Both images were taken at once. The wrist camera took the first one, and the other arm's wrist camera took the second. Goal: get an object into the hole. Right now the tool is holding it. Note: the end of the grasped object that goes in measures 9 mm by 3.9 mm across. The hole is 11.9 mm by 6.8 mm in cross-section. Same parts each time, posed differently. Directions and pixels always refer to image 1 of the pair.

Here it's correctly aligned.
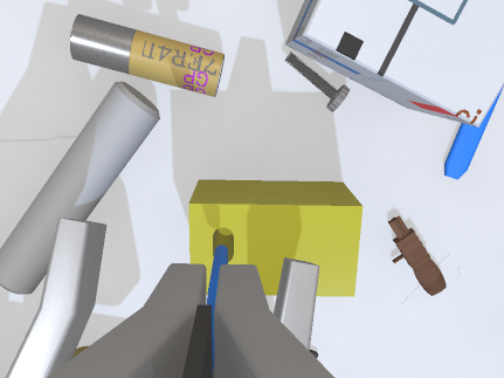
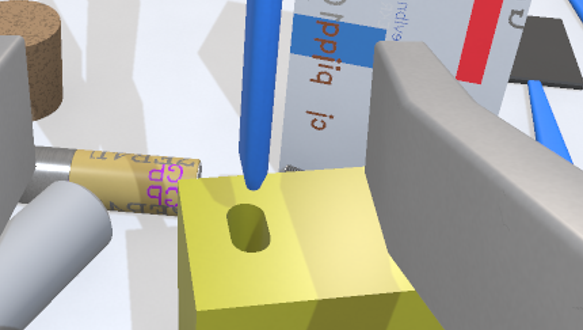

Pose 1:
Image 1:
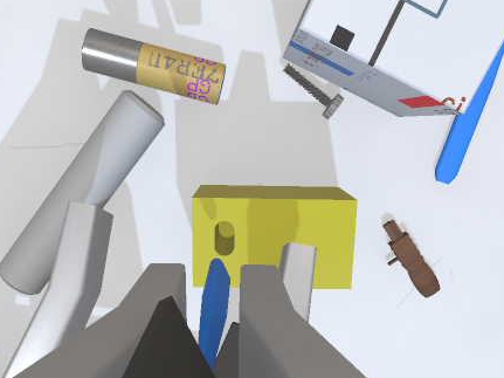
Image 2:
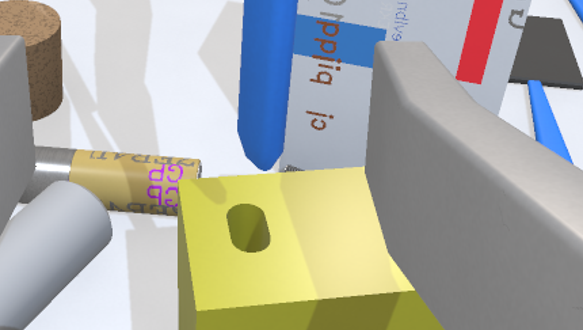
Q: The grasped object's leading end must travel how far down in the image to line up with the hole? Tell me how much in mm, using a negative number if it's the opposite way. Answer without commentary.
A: -6
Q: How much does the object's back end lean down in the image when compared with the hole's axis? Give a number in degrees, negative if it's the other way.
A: 0.0
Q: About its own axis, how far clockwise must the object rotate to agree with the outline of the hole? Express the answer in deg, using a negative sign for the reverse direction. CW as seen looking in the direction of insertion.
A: 26.2
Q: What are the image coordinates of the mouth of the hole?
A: [224, 238]
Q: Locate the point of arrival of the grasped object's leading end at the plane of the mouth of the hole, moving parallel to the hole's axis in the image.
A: [223, 255]
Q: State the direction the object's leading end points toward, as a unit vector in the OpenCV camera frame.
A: [0.00, -0.32, 0.95]

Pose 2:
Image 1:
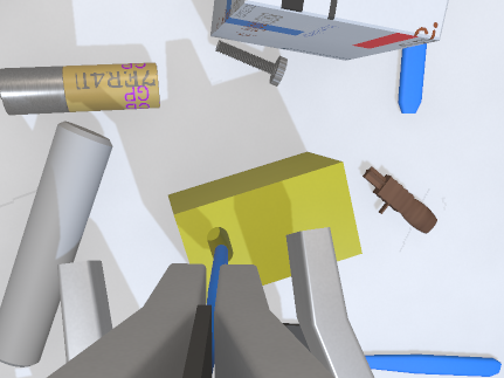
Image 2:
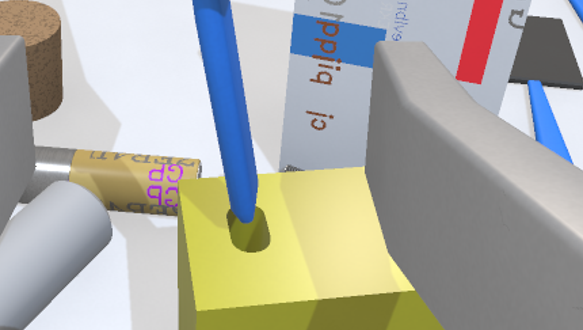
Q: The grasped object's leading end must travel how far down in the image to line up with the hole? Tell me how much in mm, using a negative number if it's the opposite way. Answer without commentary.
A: -2
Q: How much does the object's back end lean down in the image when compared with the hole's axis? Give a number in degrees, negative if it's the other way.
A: 3.2
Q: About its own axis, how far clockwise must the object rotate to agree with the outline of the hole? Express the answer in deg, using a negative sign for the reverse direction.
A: -16.4
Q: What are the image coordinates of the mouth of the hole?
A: [220, 245]
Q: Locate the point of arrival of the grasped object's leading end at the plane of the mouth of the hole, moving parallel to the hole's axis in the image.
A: [219, 251]
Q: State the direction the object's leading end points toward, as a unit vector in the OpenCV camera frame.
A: [0.00, -0.40, 0.92]

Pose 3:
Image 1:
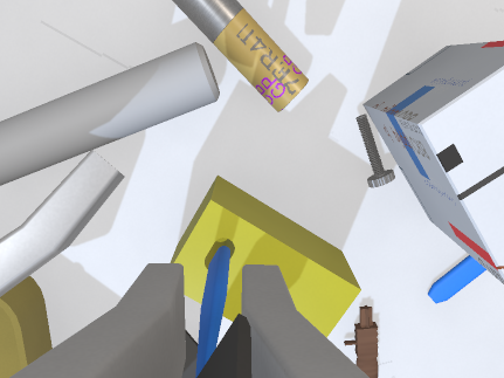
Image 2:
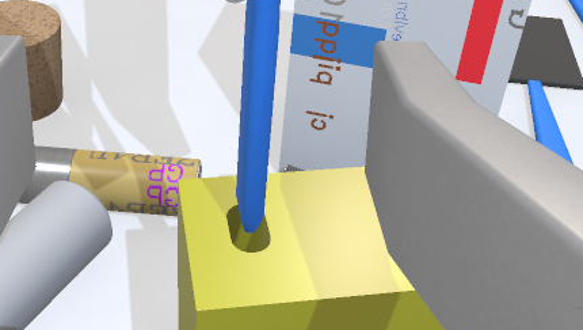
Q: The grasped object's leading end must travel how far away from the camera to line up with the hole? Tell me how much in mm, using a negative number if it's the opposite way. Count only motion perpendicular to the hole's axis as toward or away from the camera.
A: 0
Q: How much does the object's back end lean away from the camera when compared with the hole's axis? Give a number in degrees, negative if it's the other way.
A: -0.2
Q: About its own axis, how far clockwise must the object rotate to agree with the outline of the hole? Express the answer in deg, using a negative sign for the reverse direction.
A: 0.0
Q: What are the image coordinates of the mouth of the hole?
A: [219, 255]
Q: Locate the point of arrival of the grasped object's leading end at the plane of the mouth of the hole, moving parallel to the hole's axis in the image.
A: [220, 254]
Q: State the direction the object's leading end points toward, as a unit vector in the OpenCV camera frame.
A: [0.00, -0.40, 0.92]

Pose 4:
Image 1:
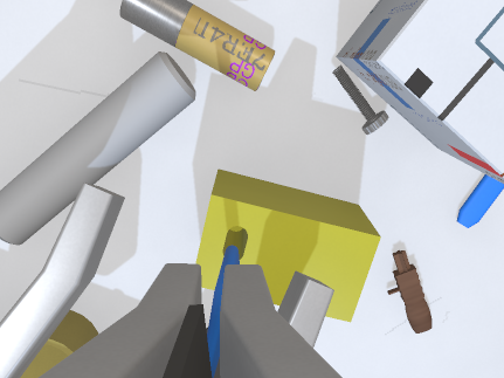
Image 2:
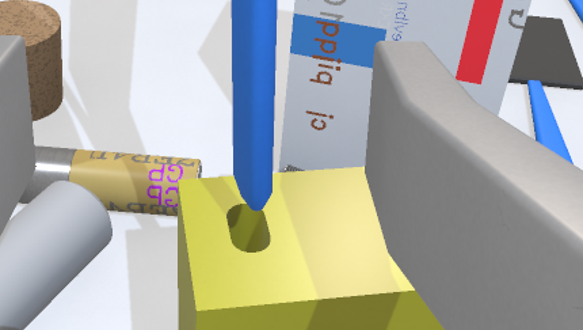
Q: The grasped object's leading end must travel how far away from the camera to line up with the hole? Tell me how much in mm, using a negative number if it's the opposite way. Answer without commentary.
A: -1
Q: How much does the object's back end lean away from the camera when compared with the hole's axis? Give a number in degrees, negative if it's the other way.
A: -1.4
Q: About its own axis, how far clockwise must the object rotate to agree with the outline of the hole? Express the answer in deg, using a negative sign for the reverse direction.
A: 18.9
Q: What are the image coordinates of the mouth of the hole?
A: [235, 244]
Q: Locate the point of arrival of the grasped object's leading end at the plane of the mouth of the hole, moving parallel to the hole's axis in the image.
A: [234, 248]
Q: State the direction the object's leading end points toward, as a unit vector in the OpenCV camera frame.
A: [0.04, -0.39, 0.92]
